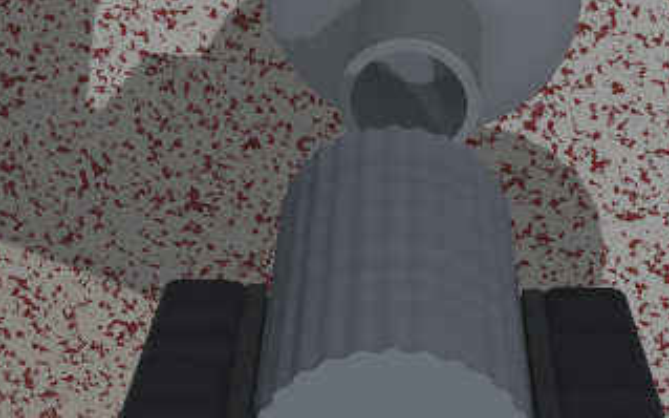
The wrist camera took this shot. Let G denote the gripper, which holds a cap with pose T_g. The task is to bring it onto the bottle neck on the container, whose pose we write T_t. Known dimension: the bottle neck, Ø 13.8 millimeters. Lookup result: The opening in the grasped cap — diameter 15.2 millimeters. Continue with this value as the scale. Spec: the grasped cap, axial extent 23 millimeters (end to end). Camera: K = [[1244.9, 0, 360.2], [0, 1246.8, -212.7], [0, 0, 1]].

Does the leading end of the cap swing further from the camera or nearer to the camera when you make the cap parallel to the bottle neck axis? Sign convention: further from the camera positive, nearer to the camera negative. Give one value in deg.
+2

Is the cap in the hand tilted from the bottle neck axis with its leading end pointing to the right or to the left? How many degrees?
left, 4°

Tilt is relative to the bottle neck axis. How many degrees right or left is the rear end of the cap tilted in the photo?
4° right.

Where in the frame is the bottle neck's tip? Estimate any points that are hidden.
(408, 103)

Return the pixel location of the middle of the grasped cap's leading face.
(394, 222)

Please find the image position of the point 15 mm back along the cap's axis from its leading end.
(393, 365)

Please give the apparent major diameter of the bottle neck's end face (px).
144 px

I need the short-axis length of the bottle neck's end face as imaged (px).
124 px

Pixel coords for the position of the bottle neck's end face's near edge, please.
(415, 40)

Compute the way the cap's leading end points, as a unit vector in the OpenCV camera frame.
[0.03, -0.35, 0.94]

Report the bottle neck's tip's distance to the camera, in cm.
12.3 cm

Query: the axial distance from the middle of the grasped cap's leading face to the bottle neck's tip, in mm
17.8 mm

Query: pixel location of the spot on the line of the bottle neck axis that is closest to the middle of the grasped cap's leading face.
(394, 222)

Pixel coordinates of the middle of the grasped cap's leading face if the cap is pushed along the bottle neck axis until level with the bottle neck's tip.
(408, 103)
